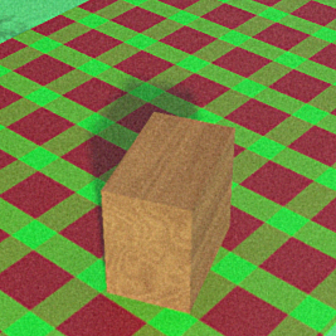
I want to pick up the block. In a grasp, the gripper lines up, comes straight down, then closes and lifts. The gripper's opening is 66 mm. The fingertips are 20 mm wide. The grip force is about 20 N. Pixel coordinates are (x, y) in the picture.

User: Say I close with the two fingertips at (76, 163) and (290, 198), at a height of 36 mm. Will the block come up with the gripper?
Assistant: Yes
